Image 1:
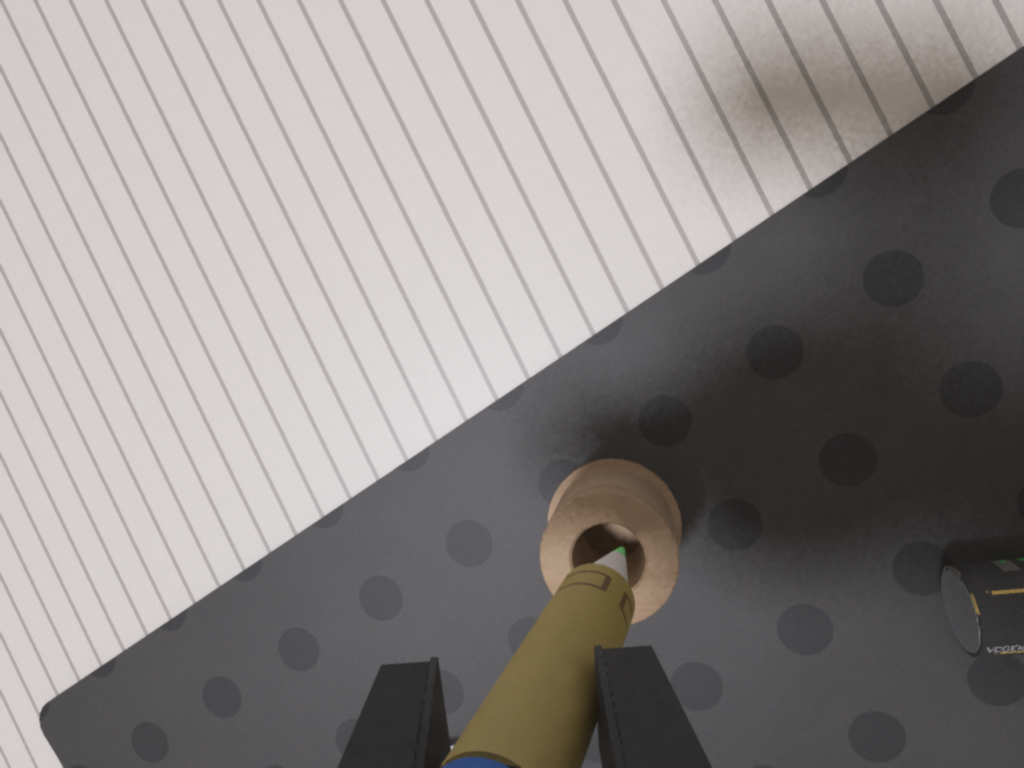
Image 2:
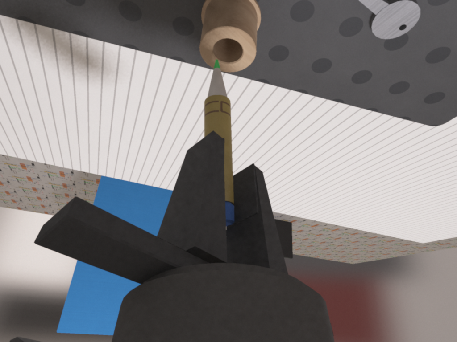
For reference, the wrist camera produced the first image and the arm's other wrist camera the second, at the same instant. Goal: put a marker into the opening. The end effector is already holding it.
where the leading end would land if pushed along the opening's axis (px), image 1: (622, 540)
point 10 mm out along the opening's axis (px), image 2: (226, 64)
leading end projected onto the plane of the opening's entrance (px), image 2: (217, 52)
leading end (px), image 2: (216, 60)
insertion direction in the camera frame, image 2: [0.07, -0.90, 0.44]
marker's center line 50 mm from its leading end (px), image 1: (568, 658)
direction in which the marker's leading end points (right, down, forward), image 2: [-0.03, -0.93, 0.36]

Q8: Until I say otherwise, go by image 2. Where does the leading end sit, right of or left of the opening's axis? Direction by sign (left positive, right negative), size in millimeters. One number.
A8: +5.6

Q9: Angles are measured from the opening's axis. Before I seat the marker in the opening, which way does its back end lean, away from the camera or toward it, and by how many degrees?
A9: Away from the camera, by 4 degrees.
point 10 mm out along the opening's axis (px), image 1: (605, 575)
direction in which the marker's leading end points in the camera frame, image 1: [0.32, -0.09, 0.94]

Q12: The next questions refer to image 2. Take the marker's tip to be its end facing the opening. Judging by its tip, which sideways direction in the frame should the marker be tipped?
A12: Right

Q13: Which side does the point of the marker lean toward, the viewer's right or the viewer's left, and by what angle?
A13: The viewer's left, 6°
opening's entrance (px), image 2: (227, 51)
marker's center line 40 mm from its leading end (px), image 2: (217, 122)
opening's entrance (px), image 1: (608, 559)

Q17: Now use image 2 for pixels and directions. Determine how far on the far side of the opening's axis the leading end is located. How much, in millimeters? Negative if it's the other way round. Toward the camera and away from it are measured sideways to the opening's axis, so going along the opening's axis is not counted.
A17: +1.1

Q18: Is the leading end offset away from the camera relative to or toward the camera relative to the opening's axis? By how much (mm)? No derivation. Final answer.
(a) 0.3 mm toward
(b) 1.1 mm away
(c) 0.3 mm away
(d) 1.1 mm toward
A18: b
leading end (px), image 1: (621, 550)
